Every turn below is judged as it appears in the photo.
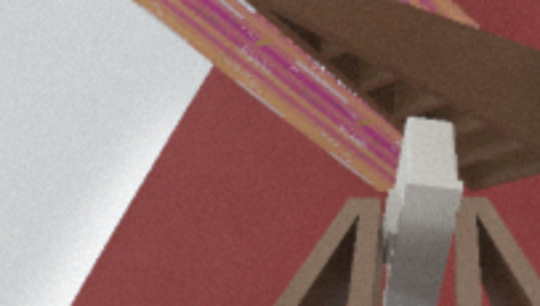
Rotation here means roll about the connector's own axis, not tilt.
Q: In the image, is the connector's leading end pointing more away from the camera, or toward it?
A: Away
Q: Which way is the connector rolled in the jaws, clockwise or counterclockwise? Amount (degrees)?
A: 10.1° clockwise
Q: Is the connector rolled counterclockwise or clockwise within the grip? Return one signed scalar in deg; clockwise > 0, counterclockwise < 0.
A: 10.1
